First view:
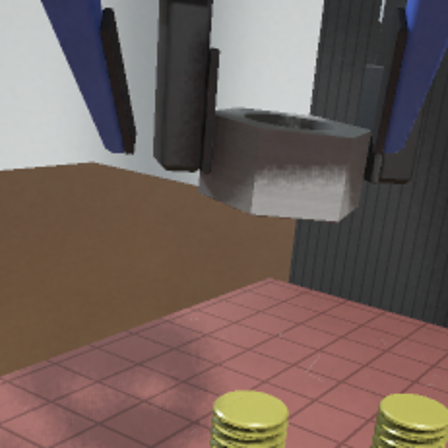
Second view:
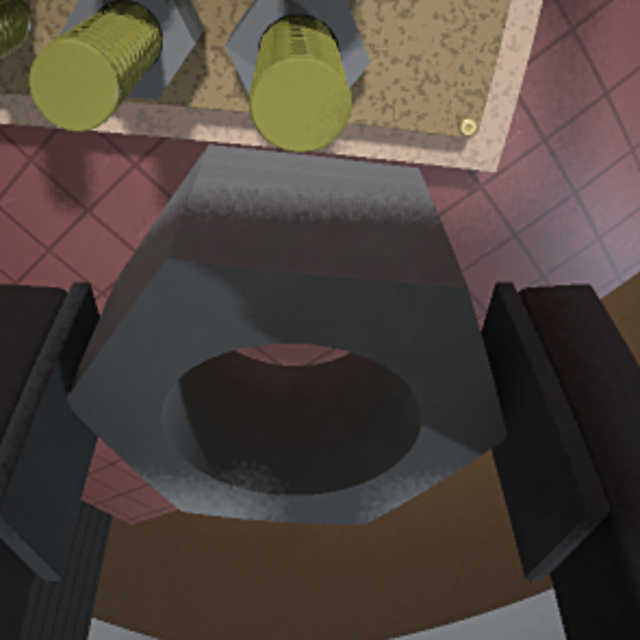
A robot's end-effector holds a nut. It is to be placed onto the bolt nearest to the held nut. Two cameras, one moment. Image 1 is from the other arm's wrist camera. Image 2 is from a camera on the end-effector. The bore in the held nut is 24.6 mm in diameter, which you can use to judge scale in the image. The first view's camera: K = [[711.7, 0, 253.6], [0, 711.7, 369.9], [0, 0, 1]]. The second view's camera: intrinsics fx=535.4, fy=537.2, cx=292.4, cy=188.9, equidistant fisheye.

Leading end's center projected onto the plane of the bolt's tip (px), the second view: (293, 107)
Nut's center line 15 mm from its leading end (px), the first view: (287, 143)
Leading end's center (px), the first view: (279, 200)
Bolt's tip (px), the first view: (251, 406)
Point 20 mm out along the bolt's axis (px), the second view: (301, 146)
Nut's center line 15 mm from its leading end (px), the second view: (292, 391)
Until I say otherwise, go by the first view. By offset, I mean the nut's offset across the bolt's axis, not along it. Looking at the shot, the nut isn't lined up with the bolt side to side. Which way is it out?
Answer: Right
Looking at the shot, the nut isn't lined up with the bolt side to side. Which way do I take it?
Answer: Left
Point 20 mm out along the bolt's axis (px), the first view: (258, 346)
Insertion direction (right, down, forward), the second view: [0.00, -0.50, 0.86]
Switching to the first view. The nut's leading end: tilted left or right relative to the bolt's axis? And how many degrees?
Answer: Left, 1 degree
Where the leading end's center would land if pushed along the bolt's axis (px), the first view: (256, 406)
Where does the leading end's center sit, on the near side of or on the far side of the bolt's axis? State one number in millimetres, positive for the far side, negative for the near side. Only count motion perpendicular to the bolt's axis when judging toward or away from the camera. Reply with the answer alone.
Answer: +0.5
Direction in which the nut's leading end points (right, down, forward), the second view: [0.01, -0.47, 0.88]
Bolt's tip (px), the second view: (300, 107)
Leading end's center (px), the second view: (294, 297)
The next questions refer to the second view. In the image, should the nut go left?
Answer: No
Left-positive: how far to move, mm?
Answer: -1.5 mm
